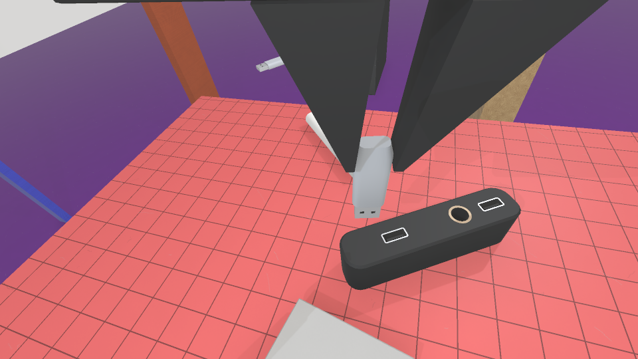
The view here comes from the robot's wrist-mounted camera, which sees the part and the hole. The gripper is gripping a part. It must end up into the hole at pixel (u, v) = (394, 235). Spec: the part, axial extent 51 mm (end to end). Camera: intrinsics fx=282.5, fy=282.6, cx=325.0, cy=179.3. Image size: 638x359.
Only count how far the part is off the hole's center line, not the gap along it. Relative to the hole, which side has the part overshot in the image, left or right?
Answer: Left
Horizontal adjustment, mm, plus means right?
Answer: 15 mm
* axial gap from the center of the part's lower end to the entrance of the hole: 18 mm
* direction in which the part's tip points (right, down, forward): [0.06, 0.60, 0.80]
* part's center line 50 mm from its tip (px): [374, 143]
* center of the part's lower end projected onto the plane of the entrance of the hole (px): [366, 233]
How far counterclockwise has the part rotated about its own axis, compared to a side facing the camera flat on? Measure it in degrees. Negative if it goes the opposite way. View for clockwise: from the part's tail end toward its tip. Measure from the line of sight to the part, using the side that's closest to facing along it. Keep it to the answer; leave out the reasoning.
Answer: 10
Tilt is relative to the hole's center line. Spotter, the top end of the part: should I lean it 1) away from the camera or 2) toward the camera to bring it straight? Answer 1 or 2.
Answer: 1
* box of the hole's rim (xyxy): [382, 228, 407, 242]
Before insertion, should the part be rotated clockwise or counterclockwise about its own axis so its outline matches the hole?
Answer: counterclockwise
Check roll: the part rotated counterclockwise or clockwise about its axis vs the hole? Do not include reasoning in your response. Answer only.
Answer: clockwise
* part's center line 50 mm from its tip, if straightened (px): [368, 133]
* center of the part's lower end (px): [366, 214]
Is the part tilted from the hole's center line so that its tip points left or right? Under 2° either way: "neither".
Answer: left
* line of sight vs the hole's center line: 33°
